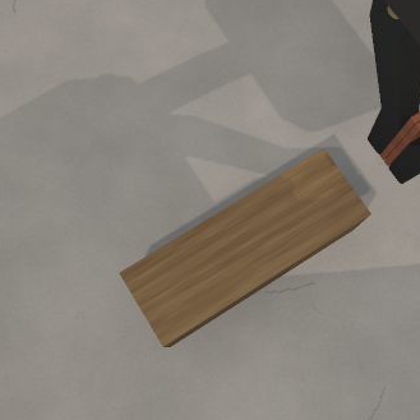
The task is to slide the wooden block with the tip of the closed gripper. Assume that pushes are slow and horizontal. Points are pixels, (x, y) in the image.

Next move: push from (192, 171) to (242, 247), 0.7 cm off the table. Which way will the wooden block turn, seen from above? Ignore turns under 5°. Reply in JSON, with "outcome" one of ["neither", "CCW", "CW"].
{"outcome": "neither"}

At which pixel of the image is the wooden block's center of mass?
(245, 249)
